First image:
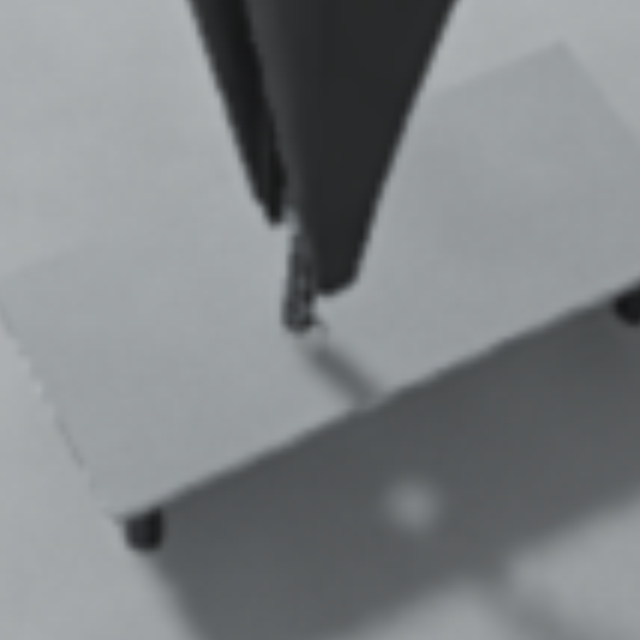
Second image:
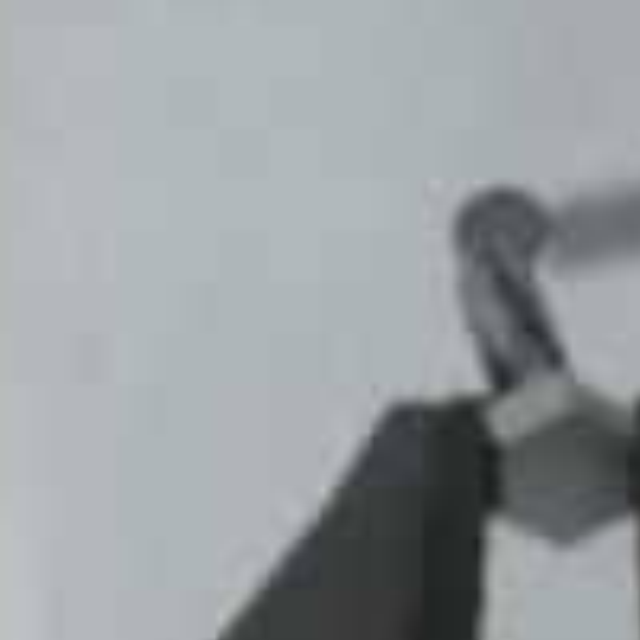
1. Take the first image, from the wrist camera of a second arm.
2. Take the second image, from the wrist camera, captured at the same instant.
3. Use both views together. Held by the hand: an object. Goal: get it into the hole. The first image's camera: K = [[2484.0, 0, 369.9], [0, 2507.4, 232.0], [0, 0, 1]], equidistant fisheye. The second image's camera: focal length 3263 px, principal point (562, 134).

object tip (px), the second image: (492, 274)
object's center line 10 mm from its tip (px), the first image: (302, 280)
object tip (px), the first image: (296, 320)
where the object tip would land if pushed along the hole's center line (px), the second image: (493, 256)
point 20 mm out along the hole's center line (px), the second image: (494, 359)
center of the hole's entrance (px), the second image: (502, 235)
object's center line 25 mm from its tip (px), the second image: (552, 440)
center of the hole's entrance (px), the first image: (307, 334)
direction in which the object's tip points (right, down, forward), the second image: [-0.13, -0.24, 0.96]
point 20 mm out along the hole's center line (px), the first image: (307, 236)
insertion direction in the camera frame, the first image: [-0.03, 0.56, 0.83]
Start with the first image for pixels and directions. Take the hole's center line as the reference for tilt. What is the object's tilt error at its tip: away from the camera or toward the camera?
The tip is off by 6° away from the camera.
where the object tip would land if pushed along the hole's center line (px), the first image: (296, 335)
